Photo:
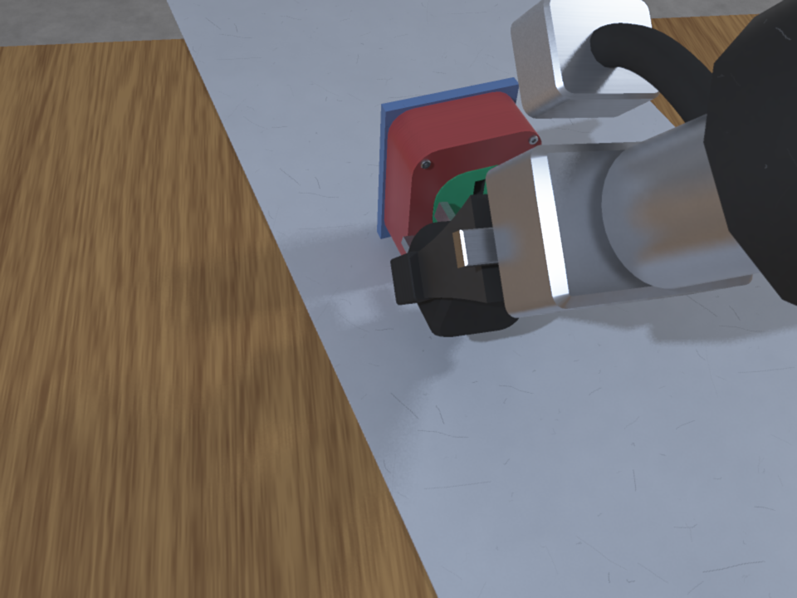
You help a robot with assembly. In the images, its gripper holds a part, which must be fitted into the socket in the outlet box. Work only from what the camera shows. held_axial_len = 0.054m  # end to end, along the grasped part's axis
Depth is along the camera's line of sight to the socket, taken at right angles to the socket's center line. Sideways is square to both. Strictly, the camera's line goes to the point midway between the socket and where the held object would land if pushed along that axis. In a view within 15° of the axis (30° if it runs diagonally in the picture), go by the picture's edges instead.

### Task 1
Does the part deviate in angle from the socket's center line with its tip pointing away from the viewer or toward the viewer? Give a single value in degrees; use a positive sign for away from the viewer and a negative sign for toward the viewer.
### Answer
0

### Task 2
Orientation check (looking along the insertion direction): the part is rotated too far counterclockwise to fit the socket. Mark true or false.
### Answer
False

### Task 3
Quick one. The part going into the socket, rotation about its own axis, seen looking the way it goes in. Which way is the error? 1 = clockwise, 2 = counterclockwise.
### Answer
1

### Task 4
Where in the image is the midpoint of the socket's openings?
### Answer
(477, 200)

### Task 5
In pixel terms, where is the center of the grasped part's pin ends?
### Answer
(435, 220)

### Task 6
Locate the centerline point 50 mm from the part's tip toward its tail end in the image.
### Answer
(482, 302)

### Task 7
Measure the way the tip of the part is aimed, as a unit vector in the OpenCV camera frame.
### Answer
[-0.36, -0.72, 0.59]

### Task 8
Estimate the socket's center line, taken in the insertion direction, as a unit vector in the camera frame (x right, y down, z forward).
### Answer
[-0.36, -0.72, 0.59]

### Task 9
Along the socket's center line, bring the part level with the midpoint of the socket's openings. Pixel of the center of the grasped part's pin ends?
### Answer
(433, 217)

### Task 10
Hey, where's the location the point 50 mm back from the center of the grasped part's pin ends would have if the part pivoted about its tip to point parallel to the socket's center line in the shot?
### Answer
(482, 302)

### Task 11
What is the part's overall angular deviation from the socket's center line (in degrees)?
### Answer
0°
